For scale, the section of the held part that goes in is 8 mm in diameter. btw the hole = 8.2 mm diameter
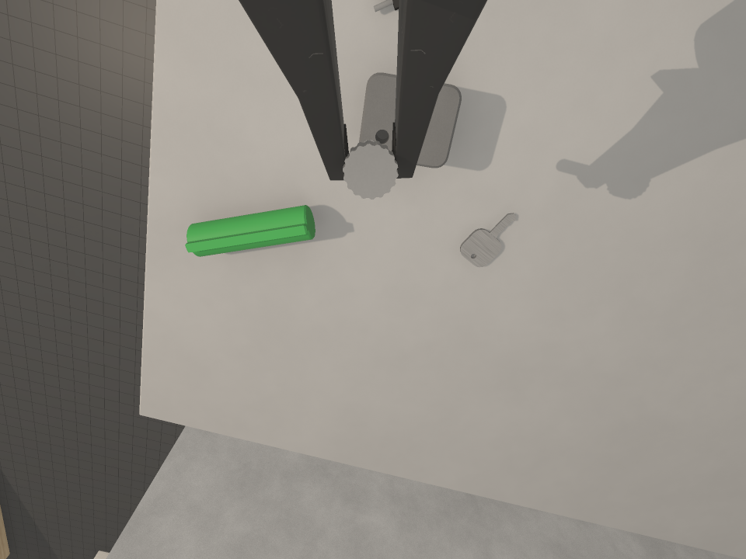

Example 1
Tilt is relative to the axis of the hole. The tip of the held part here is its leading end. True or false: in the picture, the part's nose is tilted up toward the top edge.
True

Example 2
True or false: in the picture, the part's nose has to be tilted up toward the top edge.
False

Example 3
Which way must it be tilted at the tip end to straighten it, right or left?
right

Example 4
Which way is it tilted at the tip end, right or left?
left

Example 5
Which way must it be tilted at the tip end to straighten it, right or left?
right

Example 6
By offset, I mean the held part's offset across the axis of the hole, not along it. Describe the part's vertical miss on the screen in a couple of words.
Too far up

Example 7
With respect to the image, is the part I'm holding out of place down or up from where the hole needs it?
up

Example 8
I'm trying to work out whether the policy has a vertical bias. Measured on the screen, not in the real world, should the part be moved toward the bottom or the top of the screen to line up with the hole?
Bottom

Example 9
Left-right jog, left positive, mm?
-3.6 mm

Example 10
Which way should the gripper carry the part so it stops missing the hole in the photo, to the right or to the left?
It should carry it to the right.
